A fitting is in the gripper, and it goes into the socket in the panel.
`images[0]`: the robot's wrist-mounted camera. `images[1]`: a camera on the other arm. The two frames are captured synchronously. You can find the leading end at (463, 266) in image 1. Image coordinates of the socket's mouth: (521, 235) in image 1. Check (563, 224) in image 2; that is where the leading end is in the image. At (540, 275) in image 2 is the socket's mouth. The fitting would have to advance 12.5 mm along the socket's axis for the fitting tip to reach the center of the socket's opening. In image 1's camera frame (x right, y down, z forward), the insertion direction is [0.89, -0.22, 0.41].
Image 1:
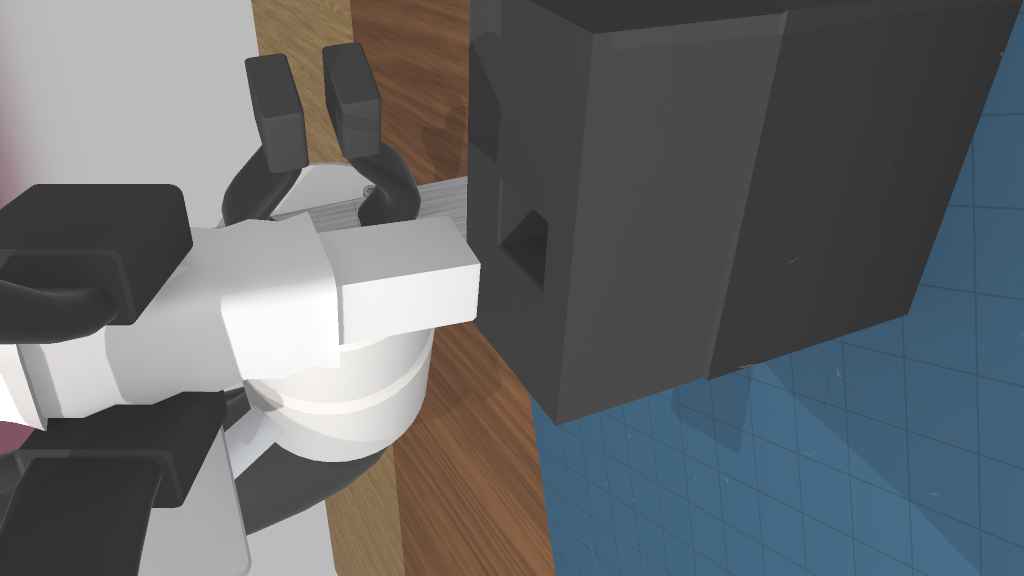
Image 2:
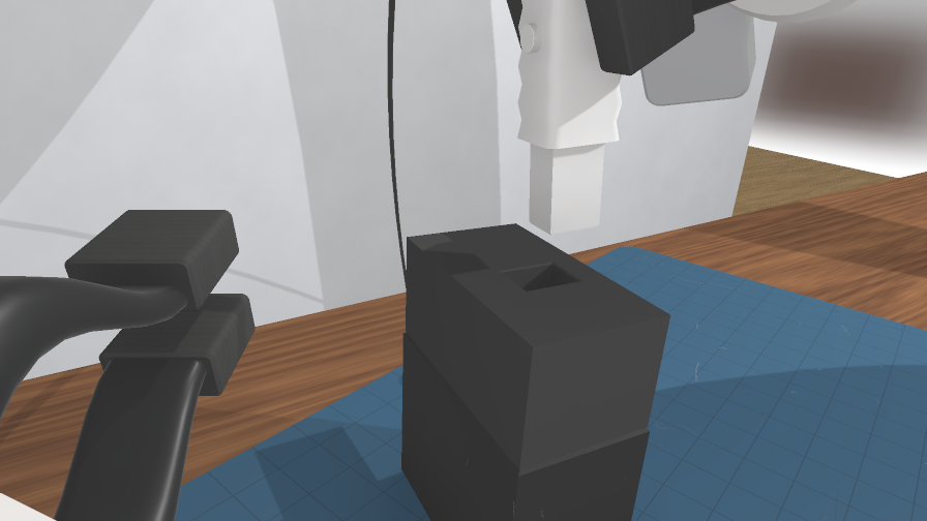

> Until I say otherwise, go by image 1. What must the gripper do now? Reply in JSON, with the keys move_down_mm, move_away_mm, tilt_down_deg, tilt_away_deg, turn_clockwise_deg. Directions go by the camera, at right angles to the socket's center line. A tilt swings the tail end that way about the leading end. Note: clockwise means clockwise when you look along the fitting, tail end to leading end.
{"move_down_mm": -2.8, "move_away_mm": 4.6, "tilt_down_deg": 4, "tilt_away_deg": -3, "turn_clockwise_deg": -3}
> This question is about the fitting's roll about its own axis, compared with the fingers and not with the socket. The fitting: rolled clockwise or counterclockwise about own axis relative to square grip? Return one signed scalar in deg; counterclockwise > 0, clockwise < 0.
-8
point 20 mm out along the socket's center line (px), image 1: (402, 260)
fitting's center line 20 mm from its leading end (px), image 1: (328, 287)
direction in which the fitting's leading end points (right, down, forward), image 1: [0.92, -0.16, 0.37]
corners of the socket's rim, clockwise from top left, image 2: (501, 271), (552, 262), (580, 280), (527, 290)
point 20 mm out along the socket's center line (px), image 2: (548, 197)
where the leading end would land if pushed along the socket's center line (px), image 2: (557, 272)
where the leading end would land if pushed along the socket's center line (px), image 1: (537, 249)
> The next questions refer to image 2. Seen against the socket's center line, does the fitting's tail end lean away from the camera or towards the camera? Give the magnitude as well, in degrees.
1° towards
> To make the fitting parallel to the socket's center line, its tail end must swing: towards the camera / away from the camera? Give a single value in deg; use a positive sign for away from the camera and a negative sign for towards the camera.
1
